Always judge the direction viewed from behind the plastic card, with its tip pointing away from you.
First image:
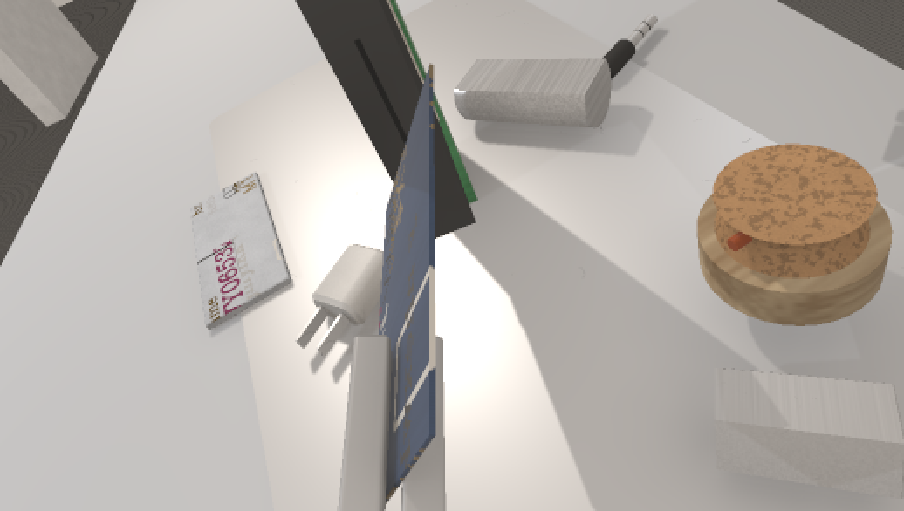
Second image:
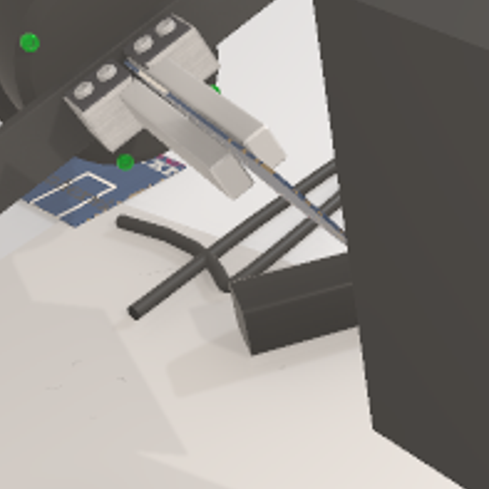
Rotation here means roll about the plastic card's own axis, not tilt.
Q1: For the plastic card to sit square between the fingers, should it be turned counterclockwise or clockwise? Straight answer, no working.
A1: counterclockwise
